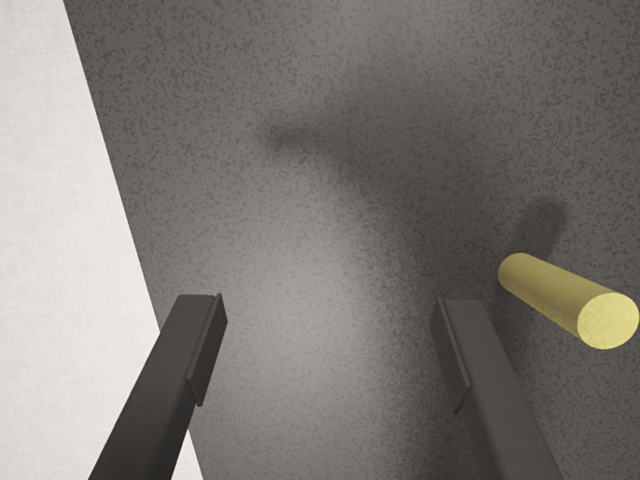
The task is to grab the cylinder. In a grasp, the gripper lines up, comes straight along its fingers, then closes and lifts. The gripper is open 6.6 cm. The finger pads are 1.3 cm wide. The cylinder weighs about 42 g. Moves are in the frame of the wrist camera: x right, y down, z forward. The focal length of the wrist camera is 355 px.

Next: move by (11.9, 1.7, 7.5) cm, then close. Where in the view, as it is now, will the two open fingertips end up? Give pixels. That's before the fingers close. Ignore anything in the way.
(485, 312) and (612, 314)

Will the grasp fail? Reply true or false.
false

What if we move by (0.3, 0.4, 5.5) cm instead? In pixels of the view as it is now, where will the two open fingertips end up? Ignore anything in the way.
(262, 294) and (401, 297)

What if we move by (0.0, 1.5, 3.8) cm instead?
(248, 324) and (404, 328)

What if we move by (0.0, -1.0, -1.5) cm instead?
(210, 280) and (450, 284)
